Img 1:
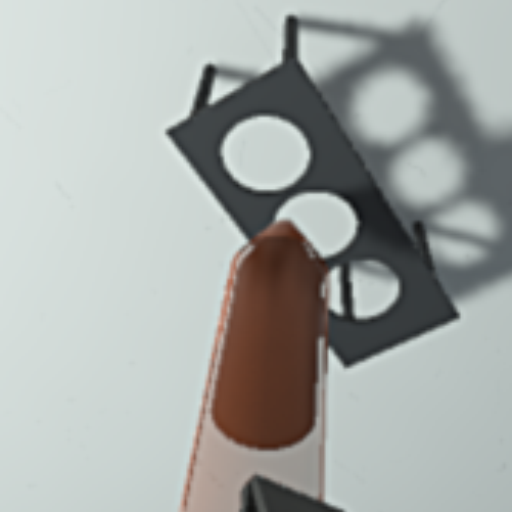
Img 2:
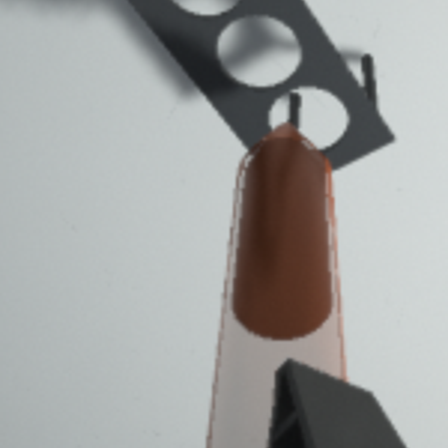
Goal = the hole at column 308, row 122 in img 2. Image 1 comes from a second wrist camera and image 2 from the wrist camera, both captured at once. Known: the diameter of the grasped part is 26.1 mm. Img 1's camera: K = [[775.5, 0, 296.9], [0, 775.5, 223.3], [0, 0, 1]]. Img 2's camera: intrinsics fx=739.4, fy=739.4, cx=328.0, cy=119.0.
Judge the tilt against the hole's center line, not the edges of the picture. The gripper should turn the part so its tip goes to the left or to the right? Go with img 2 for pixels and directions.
So the tip goes to the right.
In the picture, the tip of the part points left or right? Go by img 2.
left
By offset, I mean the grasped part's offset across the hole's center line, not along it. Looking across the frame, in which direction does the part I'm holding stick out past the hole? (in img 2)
To the left.
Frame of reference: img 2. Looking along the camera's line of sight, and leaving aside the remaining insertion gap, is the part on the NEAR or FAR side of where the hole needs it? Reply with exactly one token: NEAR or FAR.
NEAR
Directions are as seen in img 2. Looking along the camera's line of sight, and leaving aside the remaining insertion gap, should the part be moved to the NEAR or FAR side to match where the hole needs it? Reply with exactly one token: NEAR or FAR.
FAR
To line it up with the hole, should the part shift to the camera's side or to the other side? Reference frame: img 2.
the other side
